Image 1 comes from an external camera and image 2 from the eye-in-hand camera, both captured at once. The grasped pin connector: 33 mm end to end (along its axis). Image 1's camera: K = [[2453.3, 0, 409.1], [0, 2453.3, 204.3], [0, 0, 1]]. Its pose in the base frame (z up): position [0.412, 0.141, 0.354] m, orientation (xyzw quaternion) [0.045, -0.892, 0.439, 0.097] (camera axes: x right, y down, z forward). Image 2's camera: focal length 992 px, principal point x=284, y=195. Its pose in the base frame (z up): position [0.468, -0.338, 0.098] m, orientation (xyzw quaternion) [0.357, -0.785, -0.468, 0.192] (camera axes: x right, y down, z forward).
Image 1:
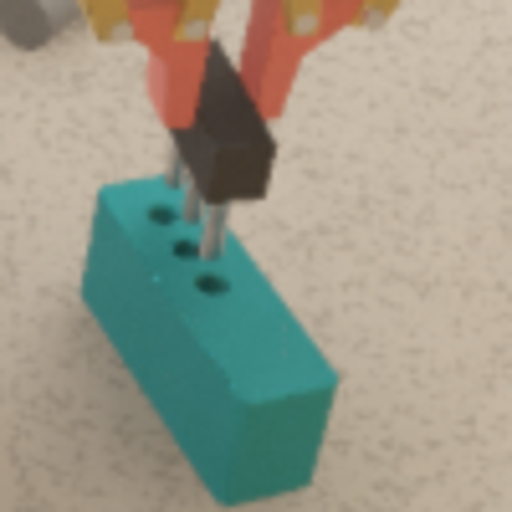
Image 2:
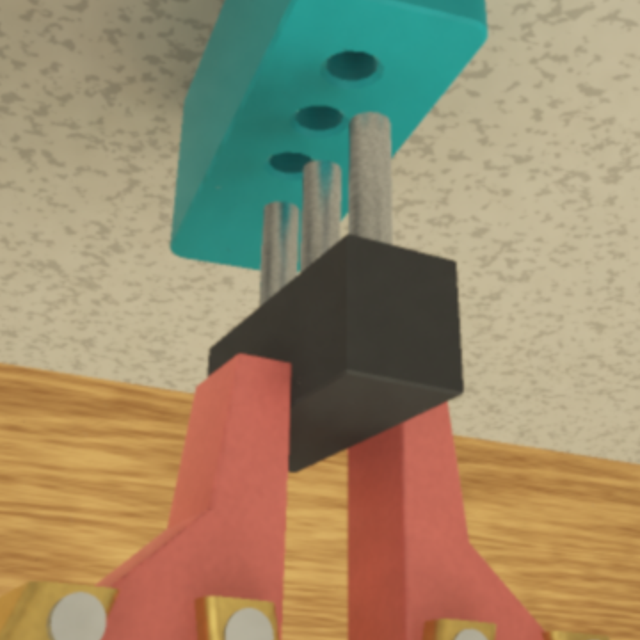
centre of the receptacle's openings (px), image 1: x=187, y=248
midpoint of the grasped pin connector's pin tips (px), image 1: x=191, y=217
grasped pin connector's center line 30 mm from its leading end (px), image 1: x=215, y=103
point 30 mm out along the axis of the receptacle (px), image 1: x=210, y=136
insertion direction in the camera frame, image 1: [-0.21, 0.77, 0.60]
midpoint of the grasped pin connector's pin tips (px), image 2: x=321, y=170
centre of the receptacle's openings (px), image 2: x=319, y=122
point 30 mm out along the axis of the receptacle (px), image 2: x=314, y=339
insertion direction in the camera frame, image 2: [0.03, -0.87, 0.49]
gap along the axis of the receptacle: 0.77 cm
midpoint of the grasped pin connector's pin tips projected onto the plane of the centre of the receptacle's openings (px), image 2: x=322, y=118
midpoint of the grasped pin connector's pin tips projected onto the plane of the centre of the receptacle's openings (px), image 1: x=185, y=245
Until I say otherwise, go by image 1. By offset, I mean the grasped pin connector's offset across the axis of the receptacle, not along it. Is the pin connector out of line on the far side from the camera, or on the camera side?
On the far side from the camera, 0.9 mm.
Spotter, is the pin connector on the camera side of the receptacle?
No
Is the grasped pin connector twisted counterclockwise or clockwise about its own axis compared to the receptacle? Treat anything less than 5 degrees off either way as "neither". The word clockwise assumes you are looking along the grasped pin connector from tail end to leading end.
clockwise
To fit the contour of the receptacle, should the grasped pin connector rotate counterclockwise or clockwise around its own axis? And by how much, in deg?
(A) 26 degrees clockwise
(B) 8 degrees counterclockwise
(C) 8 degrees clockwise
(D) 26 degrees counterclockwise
B
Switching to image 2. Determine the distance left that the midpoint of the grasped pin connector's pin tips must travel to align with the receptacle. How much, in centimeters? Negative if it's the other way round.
0.05
